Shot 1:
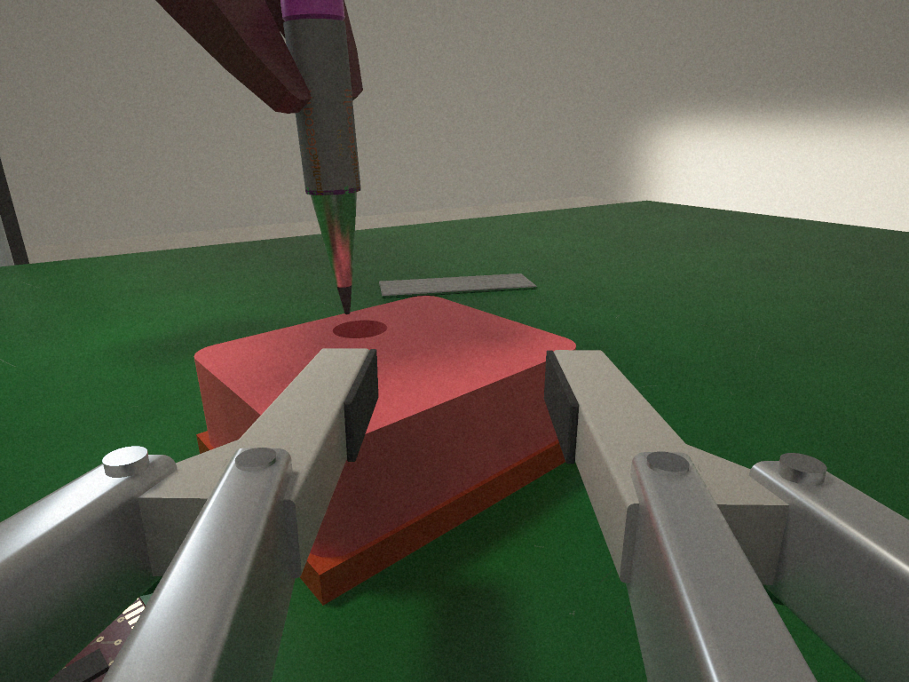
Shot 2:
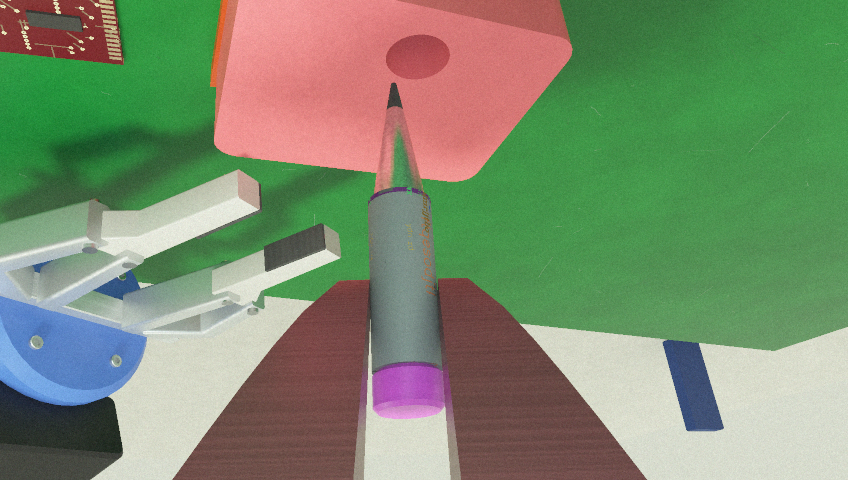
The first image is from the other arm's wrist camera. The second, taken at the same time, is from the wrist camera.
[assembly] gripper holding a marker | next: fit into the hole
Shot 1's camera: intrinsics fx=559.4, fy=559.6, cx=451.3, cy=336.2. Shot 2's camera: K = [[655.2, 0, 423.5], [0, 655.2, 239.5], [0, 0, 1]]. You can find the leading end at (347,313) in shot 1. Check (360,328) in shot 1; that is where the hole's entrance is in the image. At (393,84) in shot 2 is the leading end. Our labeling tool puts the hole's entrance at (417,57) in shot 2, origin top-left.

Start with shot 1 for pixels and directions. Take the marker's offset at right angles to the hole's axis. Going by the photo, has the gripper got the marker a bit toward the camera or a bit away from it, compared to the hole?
A bit toward the camera, 6.4 mm.
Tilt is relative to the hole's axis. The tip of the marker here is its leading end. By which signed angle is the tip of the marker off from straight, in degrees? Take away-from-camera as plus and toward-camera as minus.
+1.9°
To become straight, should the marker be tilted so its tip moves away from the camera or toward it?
It should be tilted so its tip moves toward the camera.
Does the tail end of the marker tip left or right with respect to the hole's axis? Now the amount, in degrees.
1.8° left
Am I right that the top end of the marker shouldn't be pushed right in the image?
No
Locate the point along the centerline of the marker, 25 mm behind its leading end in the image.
(338,232)
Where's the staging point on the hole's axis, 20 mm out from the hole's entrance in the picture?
(355,267)
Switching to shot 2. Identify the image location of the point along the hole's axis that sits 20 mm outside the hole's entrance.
(425,117)
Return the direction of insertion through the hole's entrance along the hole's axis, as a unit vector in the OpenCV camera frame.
[-0.10, -0.89, 0.44]
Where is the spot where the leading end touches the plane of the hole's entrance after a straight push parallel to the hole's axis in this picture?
(391,63)
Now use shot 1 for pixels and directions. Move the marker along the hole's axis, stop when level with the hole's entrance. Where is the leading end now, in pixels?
(349,336)
